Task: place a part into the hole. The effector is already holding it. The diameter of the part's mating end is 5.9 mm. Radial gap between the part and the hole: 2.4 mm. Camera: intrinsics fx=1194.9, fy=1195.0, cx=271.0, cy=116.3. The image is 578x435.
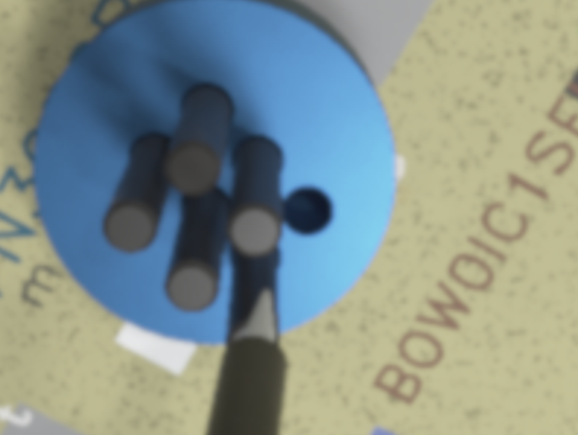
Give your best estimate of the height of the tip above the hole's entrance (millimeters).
59.1 mm
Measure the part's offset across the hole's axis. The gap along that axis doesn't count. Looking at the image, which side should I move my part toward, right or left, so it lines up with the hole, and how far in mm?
Right, 7.6 mm
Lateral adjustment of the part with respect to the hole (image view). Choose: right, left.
Right
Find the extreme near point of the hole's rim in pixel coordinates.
[306, 185]
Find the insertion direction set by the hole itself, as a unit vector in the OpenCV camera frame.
[0.00, -0.23, 0.97]
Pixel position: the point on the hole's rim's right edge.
[334, 209]
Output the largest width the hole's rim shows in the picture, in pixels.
54 px
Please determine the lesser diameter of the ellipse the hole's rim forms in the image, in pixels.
51 px
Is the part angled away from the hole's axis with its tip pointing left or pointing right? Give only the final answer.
Right
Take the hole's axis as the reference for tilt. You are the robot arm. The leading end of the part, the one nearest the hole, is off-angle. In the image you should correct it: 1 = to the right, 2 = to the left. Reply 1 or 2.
2
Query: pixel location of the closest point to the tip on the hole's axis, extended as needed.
[319, 331]
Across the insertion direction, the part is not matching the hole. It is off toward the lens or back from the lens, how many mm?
Toward the lens, 6.4 mm.
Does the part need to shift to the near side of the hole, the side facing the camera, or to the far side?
far
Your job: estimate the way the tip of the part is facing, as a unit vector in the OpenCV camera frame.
[0.08, -0.39, 0.92]
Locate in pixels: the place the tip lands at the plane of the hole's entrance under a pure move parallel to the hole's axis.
[267, 181]
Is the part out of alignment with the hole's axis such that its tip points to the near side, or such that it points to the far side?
Near side
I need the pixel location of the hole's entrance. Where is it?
[307, 210]
